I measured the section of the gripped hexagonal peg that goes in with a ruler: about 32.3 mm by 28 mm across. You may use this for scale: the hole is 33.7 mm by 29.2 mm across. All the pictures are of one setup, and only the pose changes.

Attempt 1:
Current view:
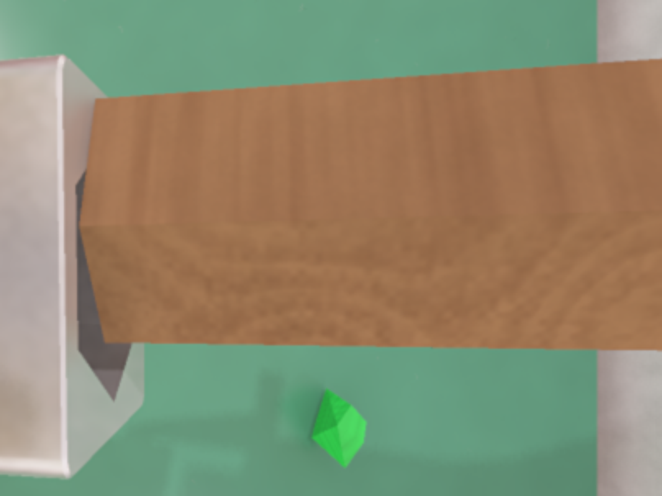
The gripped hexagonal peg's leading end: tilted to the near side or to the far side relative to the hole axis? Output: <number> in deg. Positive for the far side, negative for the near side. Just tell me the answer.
0

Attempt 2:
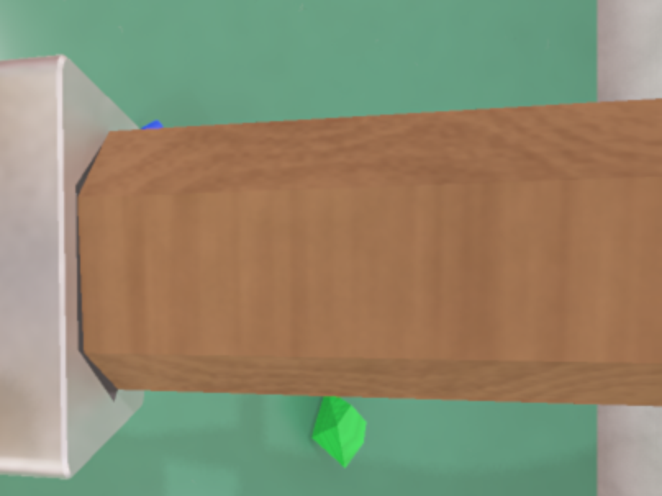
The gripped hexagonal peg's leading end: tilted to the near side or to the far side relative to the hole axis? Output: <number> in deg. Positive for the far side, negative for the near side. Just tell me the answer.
0
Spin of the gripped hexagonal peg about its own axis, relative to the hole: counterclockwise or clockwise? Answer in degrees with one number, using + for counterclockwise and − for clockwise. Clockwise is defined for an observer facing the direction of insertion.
+6

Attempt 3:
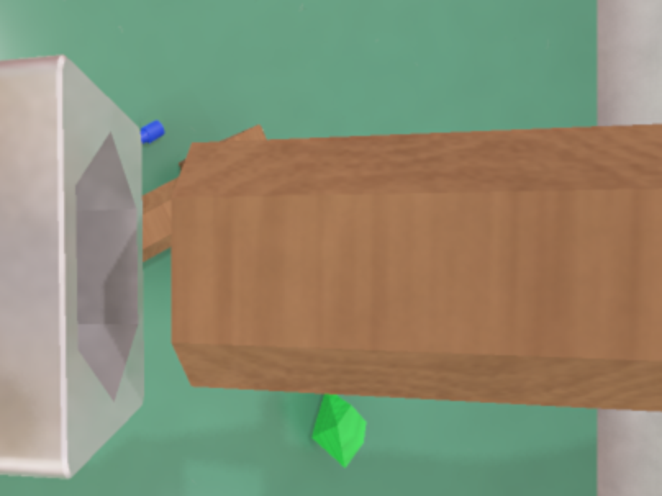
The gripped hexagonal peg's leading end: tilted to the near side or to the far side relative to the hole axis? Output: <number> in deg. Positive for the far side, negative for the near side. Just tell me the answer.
+2
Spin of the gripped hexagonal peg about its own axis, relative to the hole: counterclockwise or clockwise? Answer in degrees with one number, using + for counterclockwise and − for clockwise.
+2

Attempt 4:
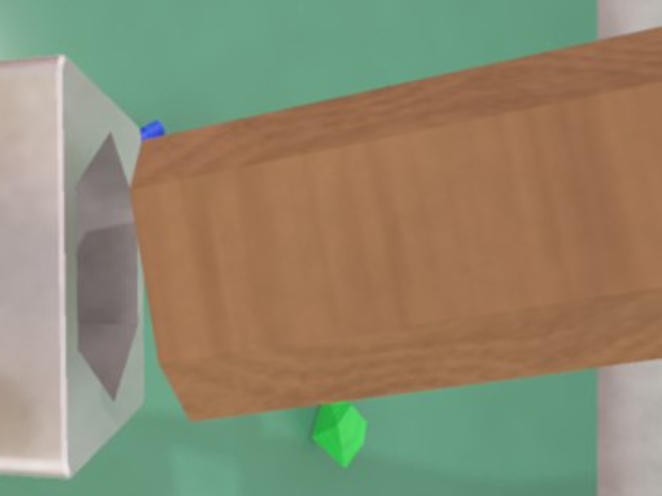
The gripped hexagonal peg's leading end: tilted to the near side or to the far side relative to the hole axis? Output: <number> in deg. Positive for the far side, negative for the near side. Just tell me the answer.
-2
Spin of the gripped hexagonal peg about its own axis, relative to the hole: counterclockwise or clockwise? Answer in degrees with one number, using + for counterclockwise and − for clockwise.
-2

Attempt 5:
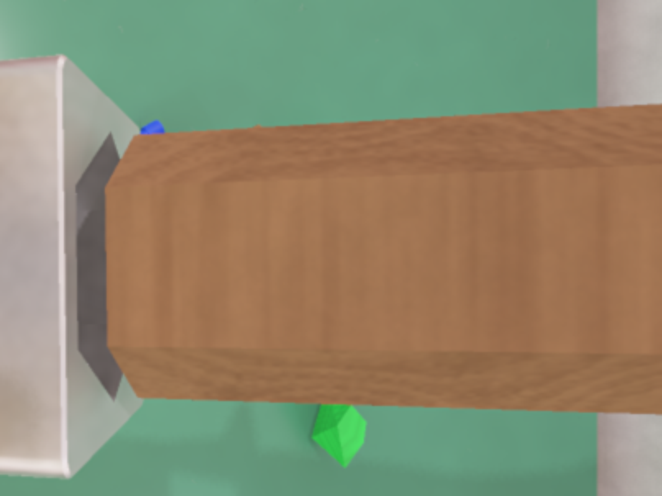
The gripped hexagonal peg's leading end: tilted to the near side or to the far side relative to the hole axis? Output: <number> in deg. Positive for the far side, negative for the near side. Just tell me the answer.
0
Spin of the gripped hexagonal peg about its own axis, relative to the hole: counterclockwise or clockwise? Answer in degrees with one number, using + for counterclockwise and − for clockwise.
0

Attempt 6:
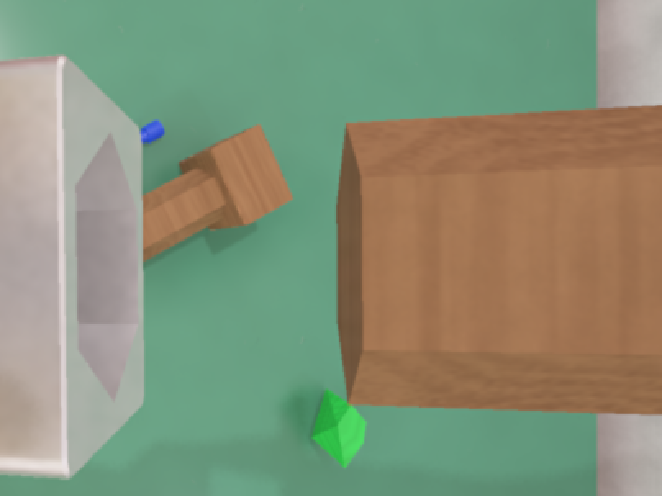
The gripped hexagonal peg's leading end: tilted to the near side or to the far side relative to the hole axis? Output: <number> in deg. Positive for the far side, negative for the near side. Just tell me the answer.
0
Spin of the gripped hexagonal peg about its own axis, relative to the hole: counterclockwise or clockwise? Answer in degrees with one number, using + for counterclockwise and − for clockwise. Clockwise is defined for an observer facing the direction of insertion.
0

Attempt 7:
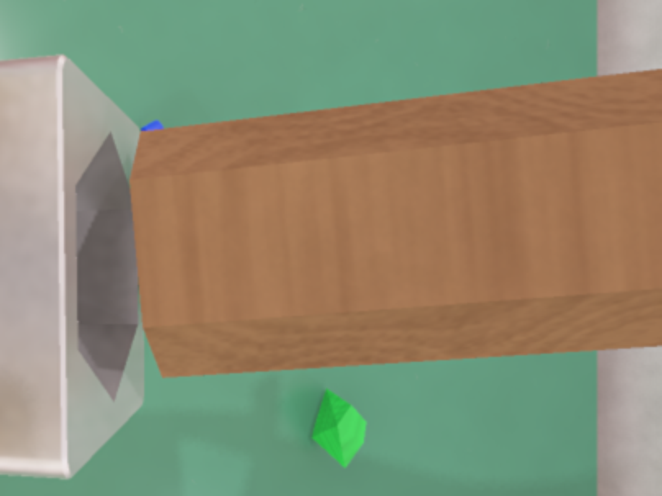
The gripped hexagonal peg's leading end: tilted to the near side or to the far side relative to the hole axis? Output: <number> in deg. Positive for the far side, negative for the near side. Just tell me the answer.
-4
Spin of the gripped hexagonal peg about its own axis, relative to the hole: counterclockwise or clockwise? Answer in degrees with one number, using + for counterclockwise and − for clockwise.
+1
